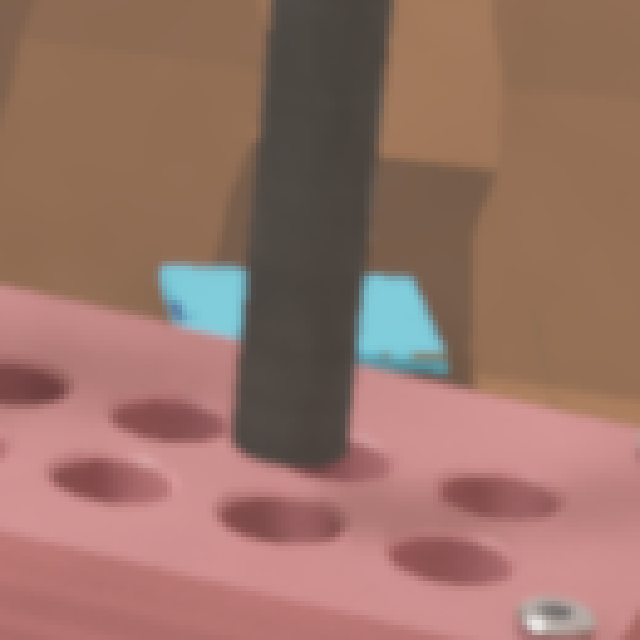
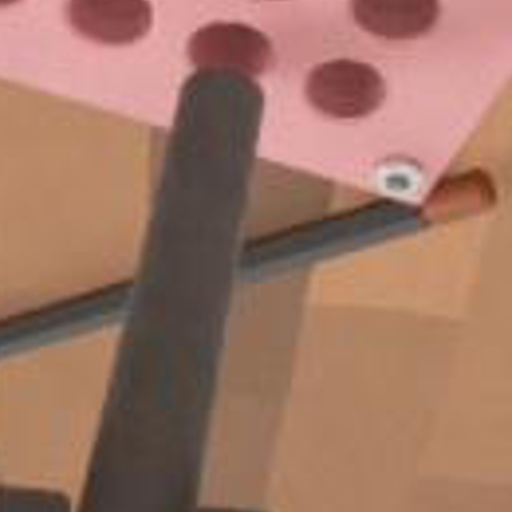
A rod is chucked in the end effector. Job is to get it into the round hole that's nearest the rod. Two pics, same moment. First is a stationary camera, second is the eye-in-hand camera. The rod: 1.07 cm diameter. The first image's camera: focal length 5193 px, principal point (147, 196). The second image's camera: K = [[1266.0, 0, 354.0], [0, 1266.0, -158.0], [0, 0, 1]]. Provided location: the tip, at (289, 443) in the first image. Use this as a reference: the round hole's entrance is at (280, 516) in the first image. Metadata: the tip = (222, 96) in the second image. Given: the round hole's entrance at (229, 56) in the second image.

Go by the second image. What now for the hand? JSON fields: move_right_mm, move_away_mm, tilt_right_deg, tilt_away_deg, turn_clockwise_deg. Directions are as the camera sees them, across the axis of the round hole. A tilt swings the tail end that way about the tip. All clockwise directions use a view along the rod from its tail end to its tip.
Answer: {"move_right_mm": 0.0, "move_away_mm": 0.0, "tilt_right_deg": 1, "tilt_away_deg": -1, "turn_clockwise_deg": 0}
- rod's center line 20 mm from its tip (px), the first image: (309, 234)
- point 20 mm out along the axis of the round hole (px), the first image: (305, 308)
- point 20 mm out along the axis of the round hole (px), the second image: (207, 180)
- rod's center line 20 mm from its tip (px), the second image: (194, 232)
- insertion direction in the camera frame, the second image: [0.05, -0.58, 0.81]
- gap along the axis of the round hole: 7.1 mm
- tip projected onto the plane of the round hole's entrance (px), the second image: (229, 55)
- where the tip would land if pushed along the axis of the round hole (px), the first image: (280, 515)
